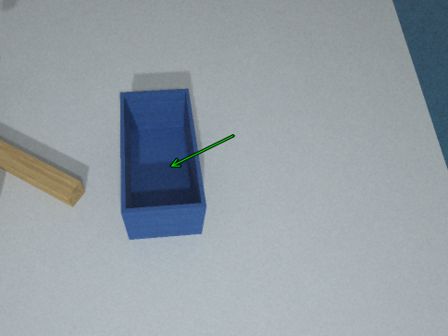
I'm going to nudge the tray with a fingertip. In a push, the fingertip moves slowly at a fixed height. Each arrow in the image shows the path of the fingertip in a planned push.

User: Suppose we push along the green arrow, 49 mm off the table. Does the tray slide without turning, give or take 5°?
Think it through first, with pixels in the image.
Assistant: The push goes from (233, 135) to (171, 165).
In the image, it goes mostly left.
The center of mass is at (160, 164). Projected to the push's height, it's at (159, 149).
The push's line passes below the center of mass.
Pushing left, below the center of mass, turns it clockwise.
Answer: No
